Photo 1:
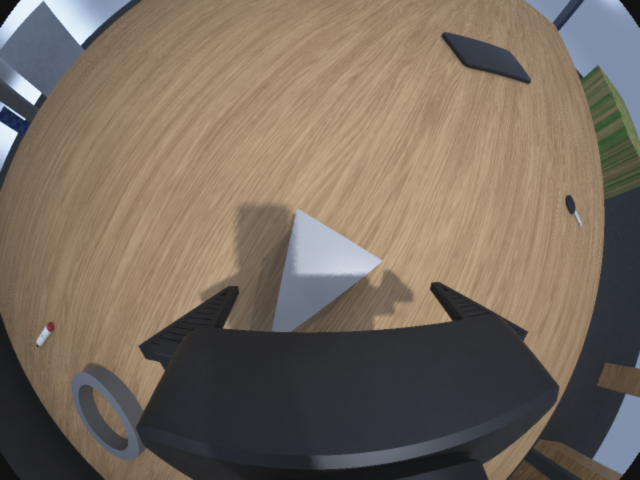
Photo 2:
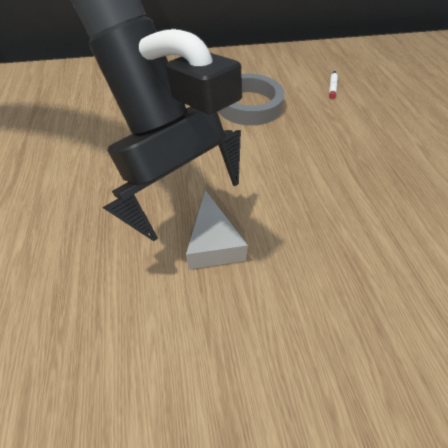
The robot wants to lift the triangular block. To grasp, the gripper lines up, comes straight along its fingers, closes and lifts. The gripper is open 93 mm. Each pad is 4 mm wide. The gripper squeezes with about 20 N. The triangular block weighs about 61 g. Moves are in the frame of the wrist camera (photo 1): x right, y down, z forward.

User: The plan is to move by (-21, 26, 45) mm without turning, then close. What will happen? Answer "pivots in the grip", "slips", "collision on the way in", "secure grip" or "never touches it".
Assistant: secure grip

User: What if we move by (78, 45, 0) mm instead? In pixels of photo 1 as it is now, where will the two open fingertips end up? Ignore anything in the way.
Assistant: (396, 371) and (520, 342)

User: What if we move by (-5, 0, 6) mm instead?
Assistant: (233, 286) and (416, 284)

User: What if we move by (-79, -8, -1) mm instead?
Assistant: (121, 266) and (267, 272)
